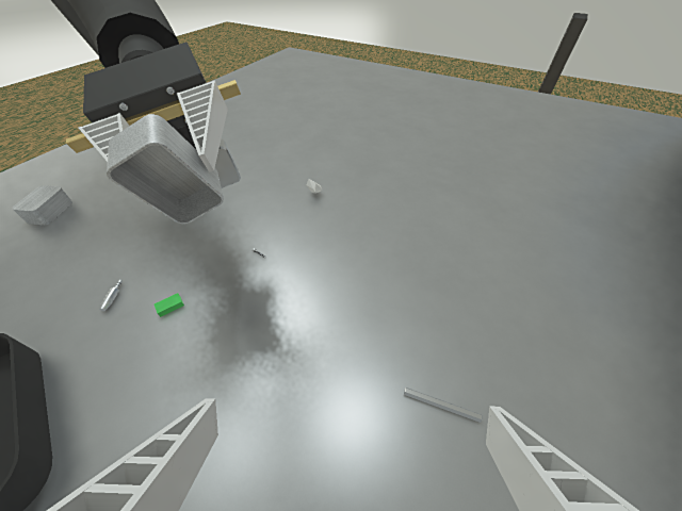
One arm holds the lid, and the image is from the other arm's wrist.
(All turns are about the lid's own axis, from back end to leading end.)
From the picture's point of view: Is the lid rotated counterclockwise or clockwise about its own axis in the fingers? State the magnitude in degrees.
15 degrees counterclockwise
